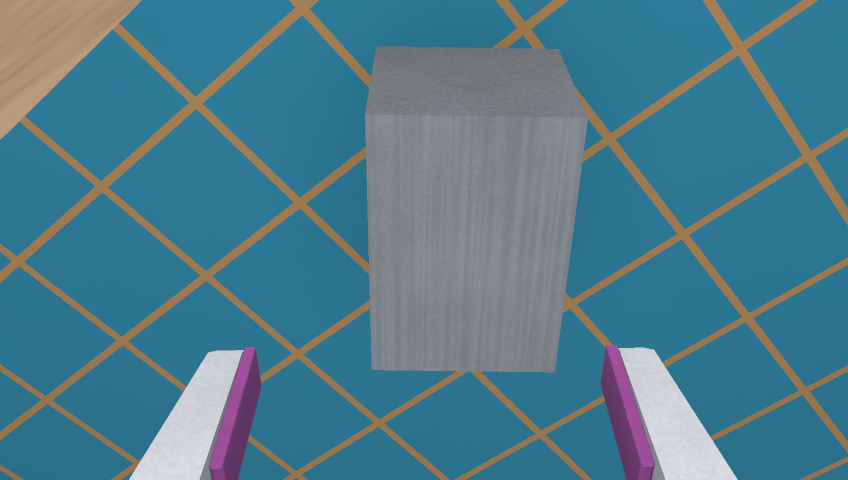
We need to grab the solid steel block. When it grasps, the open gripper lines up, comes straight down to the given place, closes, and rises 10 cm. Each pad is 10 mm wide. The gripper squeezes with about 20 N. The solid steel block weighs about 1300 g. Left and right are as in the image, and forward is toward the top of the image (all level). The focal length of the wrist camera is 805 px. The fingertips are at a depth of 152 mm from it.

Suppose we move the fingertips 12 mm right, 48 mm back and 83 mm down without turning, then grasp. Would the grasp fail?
Yes
